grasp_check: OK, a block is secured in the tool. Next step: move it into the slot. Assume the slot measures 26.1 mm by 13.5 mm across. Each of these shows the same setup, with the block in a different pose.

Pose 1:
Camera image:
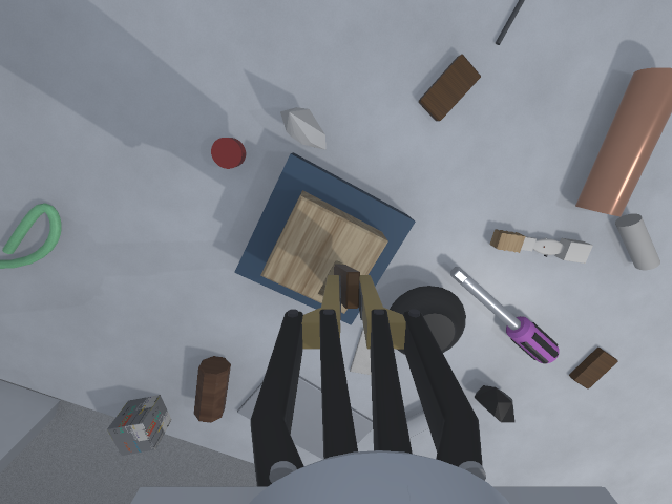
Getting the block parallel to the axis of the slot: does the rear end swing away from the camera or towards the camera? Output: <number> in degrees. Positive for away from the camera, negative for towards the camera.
14
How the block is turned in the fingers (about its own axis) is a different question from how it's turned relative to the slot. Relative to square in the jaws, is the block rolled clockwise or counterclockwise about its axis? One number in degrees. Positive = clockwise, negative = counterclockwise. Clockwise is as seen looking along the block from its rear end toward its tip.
2
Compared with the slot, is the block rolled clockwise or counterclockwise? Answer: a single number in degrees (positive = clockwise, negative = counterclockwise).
-25
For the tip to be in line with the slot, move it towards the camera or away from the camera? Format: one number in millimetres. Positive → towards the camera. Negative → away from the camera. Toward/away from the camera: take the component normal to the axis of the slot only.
-3.1
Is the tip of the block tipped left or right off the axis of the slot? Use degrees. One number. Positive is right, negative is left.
-10
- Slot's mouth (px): (336, 282)
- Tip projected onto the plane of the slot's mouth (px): (338, 277)

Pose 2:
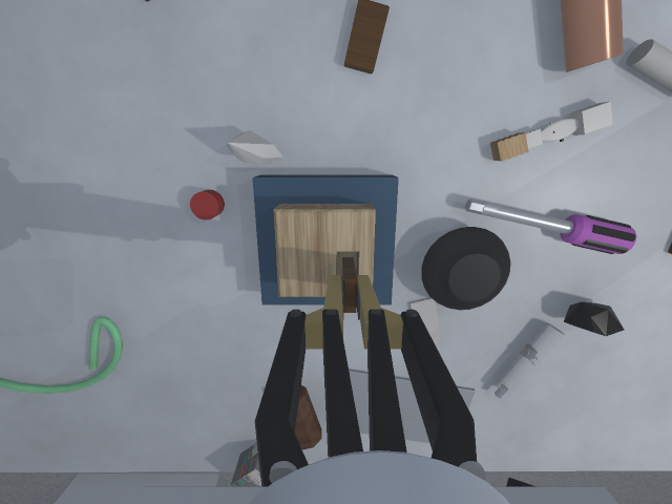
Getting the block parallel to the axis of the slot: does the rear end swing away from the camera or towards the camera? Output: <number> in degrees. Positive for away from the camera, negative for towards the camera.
0
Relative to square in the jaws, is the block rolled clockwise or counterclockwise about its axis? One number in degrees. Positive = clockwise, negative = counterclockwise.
0
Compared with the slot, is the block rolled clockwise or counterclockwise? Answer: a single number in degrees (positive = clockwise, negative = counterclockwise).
0
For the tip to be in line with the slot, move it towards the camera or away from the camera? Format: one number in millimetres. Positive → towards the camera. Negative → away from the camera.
0.0
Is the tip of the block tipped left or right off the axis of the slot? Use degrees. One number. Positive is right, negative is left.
0
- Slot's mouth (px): (347, 271)
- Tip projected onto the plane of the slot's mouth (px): (347, 271)

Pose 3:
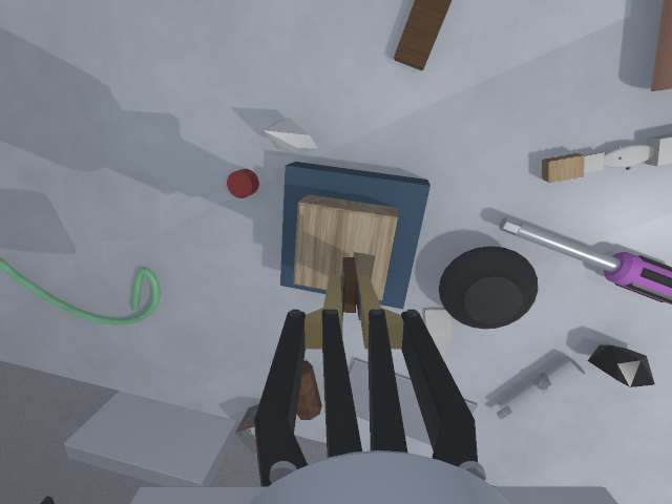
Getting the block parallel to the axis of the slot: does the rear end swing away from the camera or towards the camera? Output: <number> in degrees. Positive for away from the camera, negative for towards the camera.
8
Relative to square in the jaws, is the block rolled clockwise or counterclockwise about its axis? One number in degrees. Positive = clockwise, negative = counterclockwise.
2
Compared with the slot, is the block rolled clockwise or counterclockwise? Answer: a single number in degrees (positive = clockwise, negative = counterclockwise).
-4
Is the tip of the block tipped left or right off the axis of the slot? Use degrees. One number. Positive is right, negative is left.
-9
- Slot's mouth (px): (361, 272)
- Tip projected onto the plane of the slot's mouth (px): (348, 268)

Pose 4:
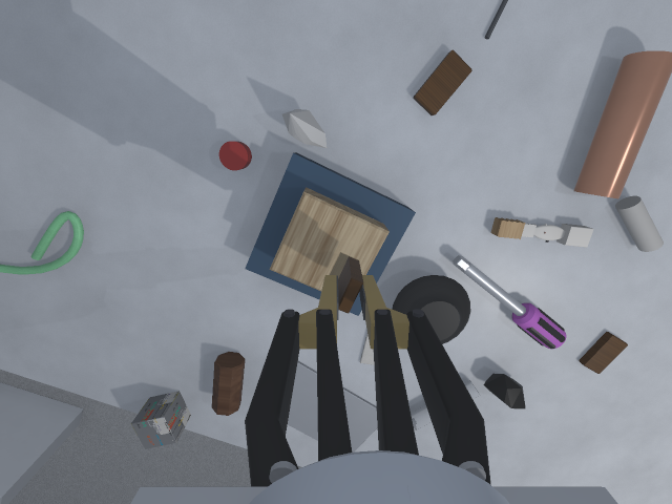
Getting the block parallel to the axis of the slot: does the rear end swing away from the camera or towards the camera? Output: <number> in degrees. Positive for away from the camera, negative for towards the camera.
1
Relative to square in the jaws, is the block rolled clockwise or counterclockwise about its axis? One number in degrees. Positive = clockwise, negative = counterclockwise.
23
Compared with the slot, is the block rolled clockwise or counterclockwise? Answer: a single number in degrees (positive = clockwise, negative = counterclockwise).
-2
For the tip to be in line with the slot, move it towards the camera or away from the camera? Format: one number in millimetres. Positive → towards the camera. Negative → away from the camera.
-5.9
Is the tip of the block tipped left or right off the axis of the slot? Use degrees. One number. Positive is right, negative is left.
1
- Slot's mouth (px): (341, 272)
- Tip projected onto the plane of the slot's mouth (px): (346, 264)
